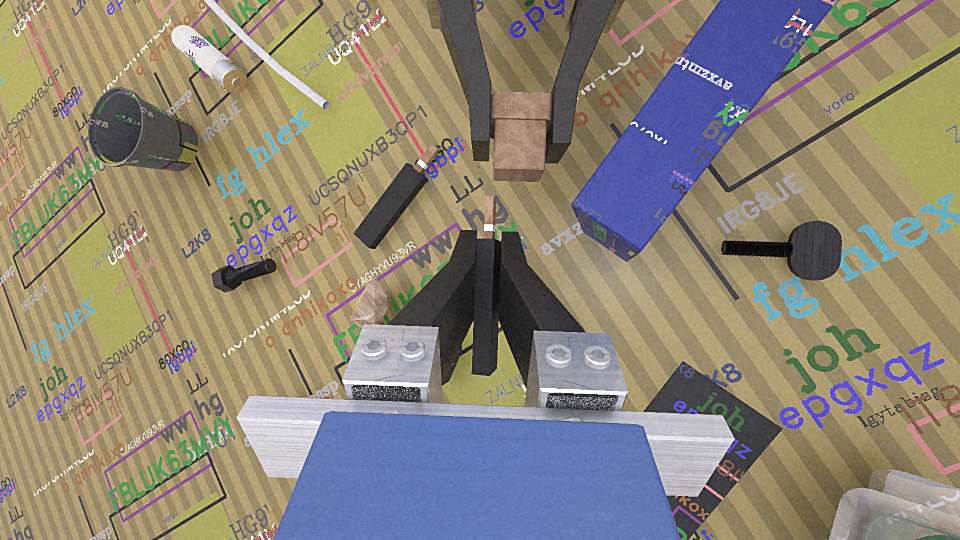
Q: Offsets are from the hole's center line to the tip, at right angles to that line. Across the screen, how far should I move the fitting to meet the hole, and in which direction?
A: 8.7 mm to the right
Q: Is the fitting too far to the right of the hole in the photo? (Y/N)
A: N
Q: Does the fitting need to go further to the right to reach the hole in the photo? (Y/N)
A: Y
